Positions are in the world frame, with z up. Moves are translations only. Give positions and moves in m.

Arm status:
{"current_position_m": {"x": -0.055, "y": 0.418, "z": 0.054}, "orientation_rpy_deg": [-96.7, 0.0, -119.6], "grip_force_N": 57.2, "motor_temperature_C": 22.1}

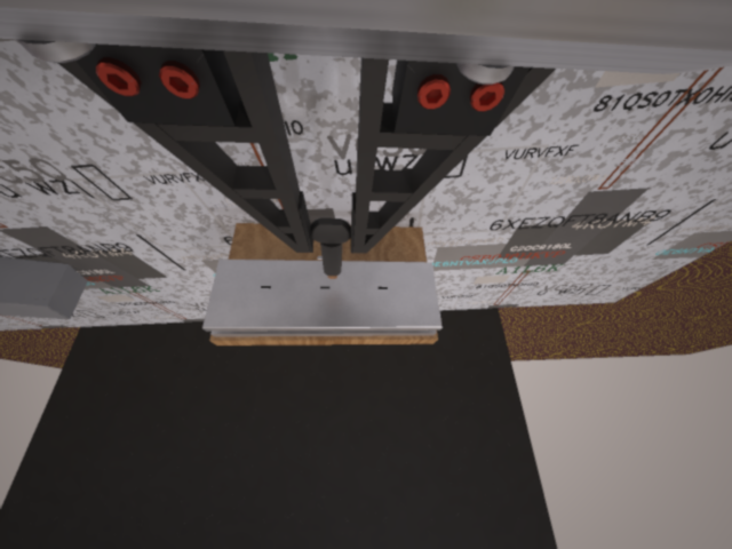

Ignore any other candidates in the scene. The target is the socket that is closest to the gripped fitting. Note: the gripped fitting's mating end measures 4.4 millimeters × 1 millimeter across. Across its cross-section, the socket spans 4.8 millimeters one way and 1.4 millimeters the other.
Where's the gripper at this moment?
{"x": -0.055, "y": 0.418, "z": 0.054}

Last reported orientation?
[-96.7, 0.0, -119.6]
